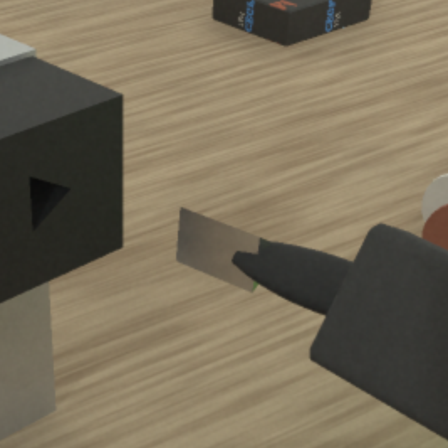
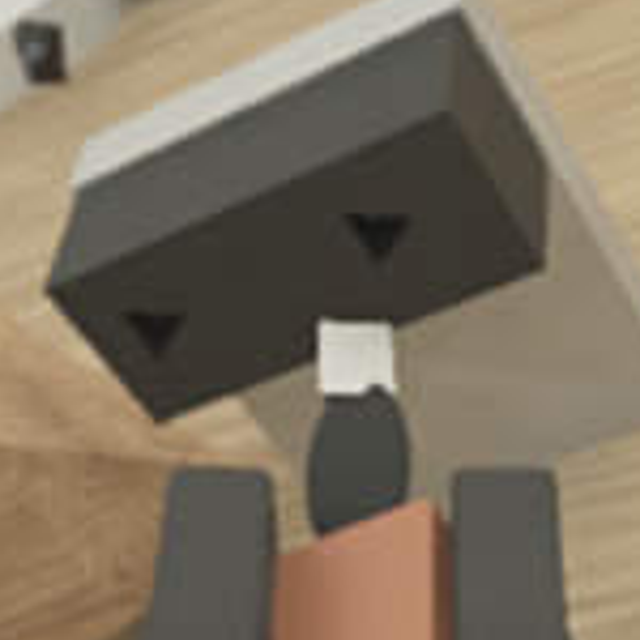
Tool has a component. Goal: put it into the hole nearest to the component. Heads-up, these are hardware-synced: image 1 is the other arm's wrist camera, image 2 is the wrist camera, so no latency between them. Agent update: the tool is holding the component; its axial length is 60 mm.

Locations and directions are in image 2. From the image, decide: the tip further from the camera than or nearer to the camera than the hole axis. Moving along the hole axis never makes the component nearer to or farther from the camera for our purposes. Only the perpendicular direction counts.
Nearer
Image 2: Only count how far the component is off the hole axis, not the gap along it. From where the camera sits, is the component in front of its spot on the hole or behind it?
in front
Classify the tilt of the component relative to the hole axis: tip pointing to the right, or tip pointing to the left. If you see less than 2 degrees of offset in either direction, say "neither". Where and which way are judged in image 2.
Left
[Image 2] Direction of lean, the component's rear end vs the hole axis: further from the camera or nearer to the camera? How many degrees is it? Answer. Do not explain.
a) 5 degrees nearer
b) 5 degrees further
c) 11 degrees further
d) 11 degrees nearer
a
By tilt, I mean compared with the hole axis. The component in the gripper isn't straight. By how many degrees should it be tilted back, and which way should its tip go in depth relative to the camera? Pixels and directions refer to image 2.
5°, tip toward the camera
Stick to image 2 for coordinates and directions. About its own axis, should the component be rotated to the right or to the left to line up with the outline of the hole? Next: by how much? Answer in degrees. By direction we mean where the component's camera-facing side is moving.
Left, 4 degrees
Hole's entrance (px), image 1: x=44, y=199
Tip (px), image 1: x=187, y=228
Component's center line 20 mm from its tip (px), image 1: x=319, y=280
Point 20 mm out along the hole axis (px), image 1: x=135, y=249
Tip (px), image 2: x=353, y=340
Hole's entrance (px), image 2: x=378, y=233
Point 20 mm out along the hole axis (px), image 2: x=364, y=338
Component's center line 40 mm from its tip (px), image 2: x=361, y=600
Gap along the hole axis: 27.3 mm
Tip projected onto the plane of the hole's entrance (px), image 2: x=374, y=193
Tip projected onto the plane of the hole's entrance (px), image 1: x=55, y=161
